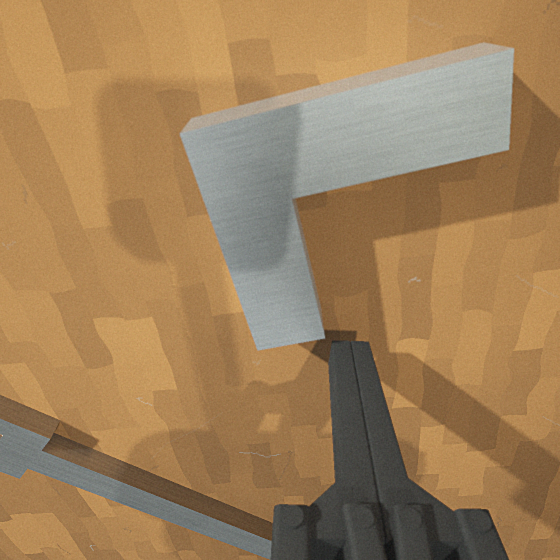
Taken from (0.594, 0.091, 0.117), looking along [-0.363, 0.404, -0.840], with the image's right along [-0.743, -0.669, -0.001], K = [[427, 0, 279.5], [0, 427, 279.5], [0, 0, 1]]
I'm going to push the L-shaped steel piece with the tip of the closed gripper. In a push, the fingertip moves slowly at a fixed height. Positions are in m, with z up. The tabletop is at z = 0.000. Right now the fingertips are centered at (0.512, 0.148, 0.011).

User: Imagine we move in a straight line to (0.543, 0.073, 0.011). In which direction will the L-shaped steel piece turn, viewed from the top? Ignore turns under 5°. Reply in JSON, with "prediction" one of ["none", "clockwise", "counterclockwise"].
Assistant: {"prediction": "counterclockwise"}
